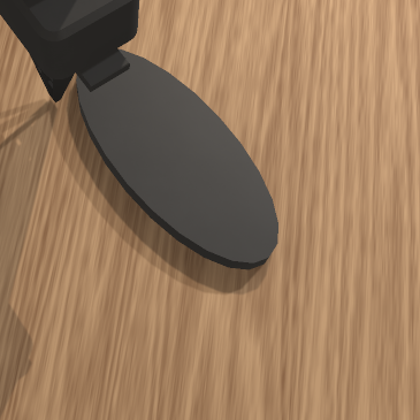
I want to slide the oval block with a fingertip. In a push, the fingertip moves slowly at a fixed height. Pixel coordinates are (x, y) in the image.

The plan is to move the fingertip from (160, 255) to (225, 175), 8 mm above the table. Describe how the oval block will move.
It slides, and turns counterclockwise by about 30° (seen from above).

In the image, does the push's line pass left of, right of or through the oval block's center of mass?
Right of it

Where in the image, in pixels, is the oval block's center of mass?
(172, 154)
